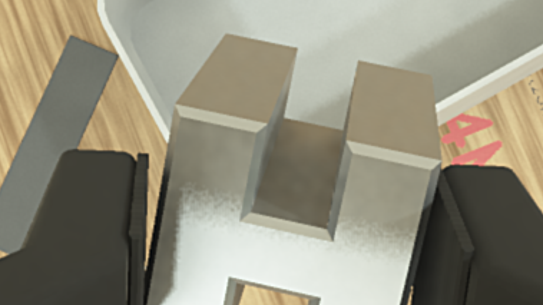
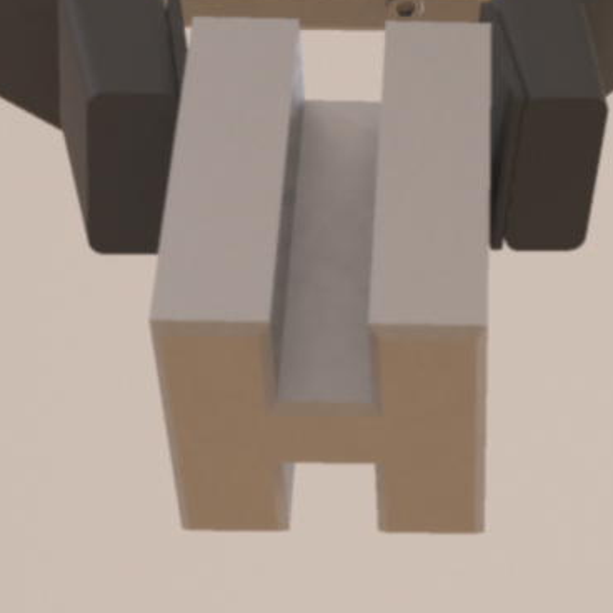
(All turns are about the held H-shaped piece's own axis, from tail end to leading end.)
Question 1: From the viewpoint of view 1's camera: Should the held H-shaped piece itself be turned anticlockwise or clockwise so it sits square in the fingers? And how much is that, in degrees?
anticlockwise, 7°
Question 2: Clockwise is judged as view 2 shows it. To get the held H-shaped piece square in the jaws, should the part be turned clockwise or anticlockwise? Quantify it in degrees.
clockwise, 7°
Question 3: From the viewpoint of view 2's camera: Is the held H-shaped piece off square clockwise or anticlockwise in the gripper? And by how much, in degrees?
anticlockwise, 7°
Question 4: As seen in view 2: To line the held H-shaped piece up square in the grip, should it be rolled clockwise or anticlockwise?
clockwise
